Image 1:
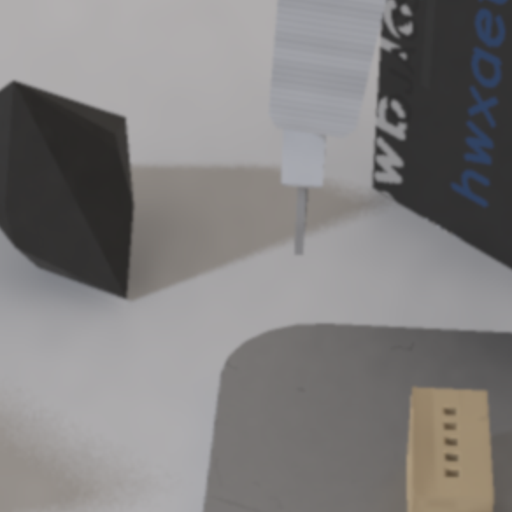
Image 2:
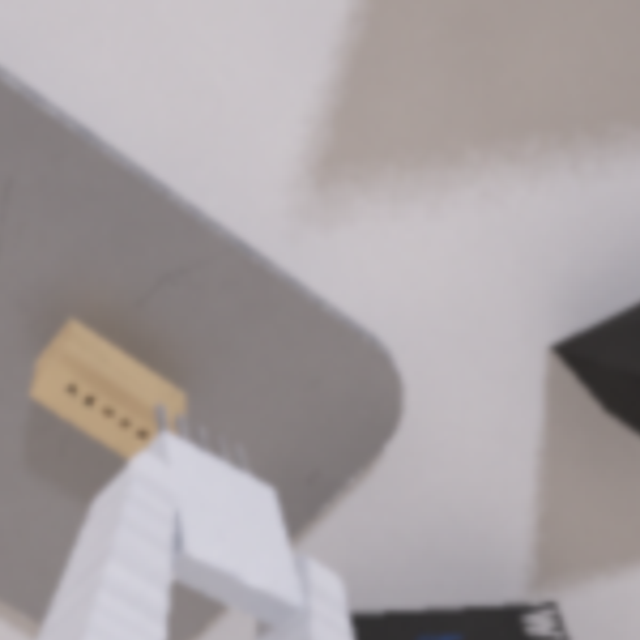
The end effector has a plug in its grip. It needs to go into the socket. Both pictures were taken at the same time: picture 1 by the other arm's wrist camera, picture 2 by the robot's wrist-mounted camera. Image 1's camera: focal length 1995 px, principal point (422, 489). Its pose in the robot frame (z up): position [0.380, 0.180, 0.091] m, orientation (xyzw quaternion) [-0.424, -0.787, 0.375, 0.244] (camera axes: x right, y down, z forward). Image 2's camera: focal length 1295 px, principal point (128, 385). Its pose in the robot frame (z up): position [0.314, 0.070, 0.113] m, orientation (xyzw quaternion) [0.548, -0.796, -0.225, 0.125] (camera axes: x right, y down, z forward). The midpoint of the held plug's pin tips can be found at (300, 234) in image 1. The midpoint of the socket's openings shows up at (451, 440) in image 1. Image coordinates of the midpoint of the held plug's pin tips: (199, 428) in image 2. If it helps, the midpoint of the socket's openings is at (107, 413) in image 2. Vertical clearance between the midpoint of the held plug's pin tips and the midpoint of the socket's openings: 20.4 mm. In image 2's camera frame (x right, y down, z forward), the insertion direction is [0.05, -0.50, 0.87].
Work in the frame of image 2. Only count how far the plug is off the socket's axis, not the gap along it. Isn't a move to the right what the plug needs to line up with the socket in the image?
No
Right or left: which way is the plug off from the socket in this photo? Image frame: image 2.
It's off to the right.
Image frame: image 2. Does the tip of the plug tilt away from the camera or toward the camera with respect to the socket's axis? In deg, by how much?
6.3 degrees toward
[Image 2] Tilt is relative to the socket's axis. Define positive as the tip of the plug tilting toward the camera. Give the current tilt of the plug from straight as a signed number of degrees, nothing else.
6.3
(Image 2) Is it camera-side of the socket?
Yes.
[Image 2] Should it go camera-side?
No.
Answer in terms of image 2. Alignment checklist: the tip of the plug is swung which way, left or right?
left
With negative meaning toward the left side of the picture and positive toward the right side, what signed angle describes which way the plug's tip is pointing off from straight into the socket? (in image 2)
-8.0°
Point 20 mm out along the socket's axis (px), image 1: (468, 259)
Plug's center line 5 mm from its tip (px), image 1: (303, 180)
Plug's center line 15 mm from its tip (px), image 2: (220, 529)
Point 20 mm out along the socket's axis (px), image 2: (96, 510)
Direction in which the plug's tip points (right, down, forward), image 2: [-0.09, -0.59, 0.80]
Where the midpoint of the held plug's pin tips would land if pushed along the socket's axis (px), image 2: (199, 334)
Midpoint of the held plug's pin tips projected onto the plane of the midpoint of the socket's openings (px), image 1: (294, 420)
